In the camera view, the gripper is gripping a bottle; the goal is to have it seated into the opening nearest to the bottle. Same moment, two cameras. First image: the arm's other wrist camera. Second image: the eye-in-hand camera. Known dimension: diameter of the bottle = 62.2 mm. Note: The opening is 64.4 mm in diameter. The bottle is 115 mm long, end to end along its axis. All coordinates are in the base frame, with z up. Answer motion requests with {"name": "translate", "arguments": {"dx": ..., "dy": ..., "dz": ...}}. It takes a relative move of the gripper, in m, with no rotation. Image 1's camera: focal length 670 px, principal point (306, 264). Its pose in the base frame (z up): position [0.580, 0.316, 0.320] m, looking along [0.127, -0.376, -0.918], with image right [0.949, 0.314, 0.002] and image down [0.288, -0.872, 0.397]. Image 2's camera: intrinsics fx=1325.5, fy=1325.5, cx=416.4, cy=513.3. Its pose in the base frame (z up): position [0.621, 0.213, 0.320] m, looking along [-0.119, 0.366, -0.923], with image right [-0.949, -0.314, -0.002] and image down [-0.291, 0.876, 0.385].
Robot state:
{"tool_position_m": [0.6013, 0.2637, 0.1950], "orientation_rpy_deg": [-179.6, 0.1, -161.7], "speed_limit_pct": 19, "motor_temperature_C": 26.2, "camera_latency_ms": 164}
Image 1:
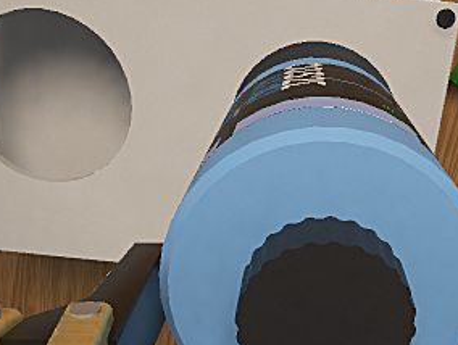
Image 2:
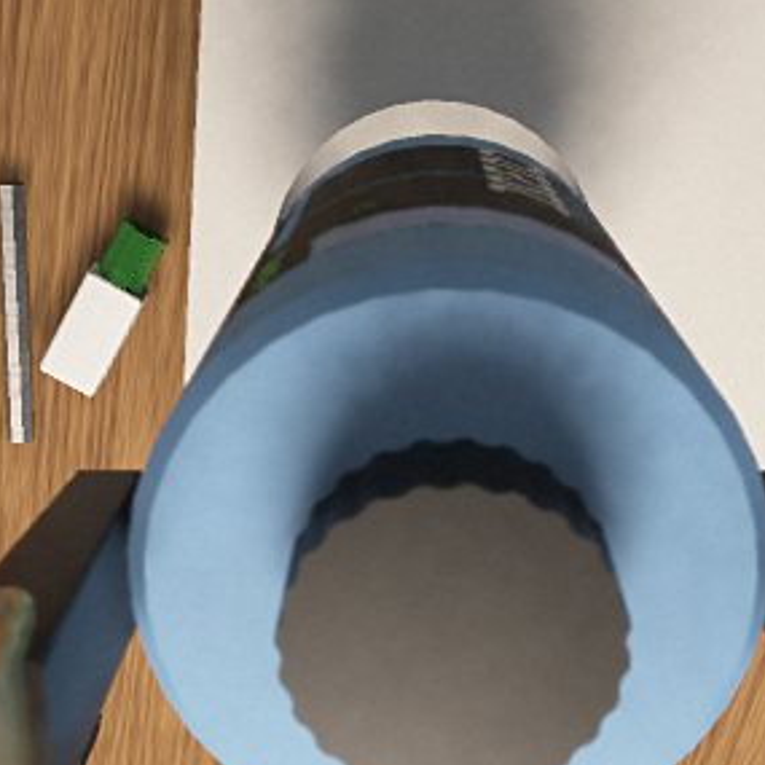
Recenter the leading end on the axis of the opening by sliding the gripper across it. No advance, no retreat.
{"name": "translate", "arguments": {"dx": 0.0003, "dy": 0.0001, "dz": 0.0000}}
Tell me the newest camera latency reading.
164 ms
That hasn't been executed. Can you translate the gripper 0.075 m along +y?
{"name": "translate", "arguments": {"dx": 0.0000, "dy": 0.0750, "dz": 0.0000}}
